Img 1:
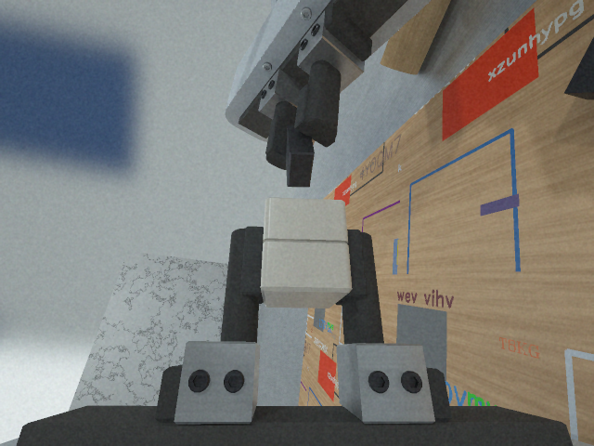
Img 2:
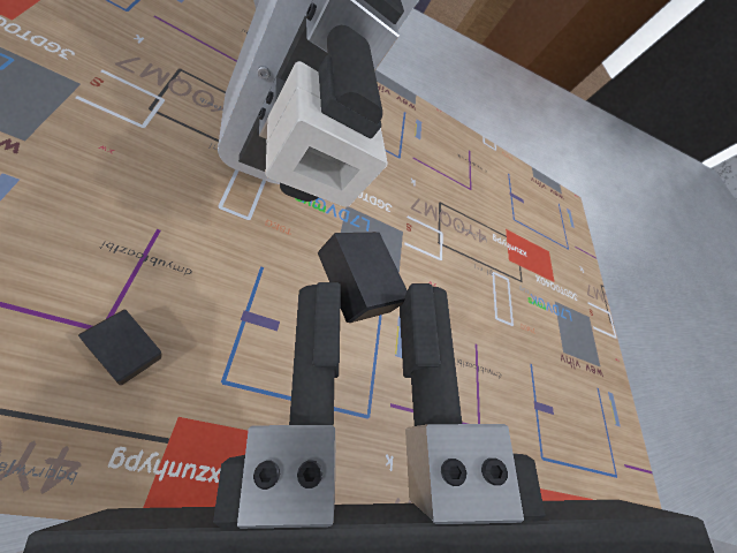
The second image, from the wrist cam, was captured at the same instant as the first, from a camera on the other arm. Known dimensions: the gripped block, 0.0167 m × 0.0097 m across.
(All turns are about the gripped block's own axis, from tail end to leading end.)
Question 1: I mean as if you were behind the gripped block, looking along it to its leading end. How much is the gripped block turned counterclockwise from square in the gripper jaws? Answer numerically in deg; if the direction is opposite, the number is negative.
-34
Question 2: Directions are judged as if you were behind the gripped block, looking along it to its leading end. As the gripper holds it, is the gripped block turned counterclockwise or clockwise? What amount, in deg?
clockwise, 34°
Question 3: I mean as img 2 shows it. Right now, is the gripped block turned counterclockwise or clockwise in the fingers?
clockwise
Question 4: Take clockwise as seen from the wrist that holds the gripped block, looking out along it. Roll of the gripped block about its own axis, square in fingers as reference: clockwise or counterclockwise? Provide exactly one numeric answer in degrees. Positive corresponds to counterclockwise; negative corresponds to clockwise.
-34
